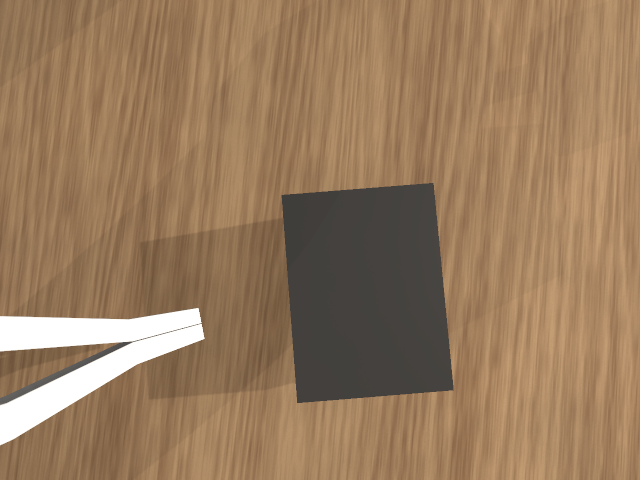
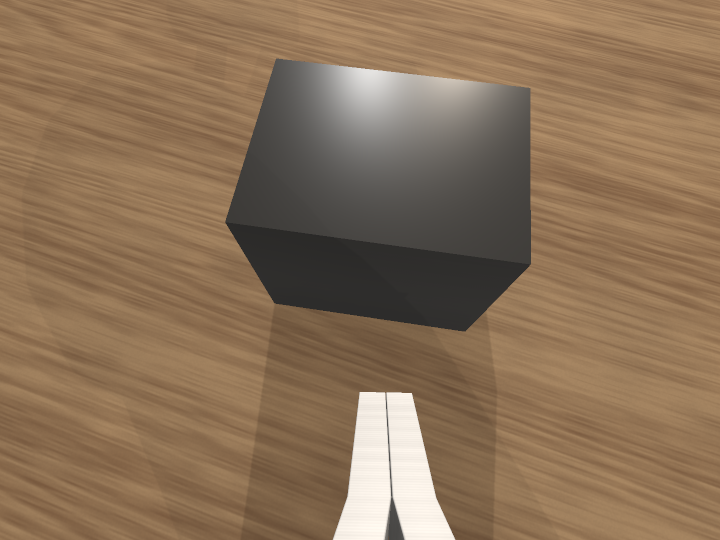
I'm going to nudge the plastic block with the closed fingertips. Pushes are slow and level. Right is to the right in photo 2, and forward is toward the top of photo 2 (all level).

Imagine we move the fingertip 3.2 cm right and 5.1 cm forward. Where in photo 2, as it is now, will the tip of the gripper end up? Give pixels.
(484, 240)

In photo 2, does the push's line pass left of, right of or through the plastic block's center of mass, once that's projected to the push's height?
Right of it

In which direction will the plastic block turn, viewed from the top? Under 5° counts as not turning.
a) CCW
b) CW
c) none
a

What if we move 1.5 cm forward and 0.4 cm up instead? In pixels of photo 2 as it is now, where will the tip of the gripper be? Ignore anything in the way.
(384, 353)

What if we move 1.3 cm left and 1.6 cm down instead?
(337, 418)
